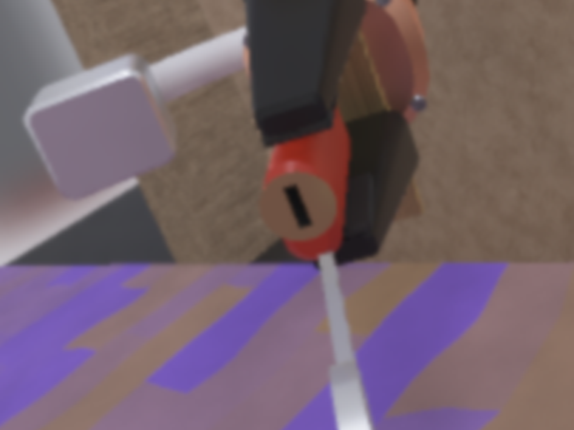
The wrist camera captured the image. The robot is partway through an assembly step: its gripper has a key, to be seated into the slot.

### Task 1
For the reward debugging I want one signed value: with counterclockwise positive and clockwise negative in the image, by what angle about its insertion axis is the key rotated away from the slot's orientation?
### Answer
-6°

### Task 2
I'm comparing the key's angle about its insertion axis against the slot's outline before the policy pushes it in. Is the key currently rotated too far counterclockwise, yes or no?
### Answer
No.

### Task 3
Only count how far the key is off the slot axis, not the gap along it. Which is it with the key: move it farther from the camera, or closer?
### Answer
Move it closer to the camera, 3.9 mm.

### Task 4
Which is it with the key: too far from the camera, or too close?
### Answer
Too far from the camera, 3.9 mm.

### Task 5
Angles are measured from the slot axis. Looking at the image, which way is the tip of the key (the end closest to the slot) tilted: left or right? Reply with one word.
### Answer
left

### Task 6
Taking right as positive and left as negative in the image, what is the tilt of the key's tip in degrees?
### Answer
-9°

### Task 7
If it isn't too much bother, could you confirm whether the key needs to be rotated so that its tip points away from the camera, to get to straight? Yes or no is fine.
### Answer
No

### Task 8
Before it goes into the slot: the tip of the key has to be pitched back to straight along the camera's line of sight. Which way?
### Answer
Toward the lens

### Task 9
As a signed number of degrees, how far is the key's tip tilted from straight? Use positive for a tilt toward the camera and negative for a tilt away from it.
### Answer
-6°

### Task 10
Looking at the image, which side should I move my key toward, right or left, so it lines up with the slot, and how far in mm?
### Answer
Left, 7.4 mm
